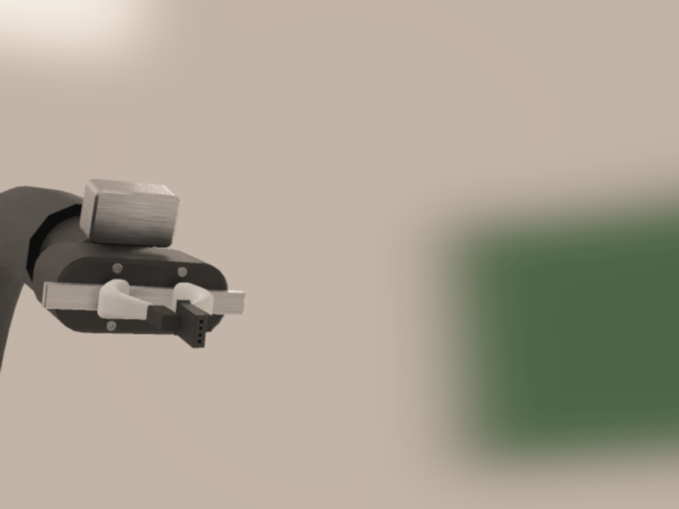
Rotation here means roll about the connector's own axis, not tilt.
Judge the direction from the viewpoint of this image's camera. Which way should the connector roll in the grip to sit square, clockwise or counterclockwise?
clockwise

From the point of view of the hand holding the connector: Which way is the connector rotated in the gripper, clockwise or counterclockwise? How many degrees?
3° clockwise

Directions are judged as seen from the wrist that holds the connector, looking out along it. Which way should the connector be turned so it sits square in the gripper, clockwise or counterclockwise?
counterclockwise
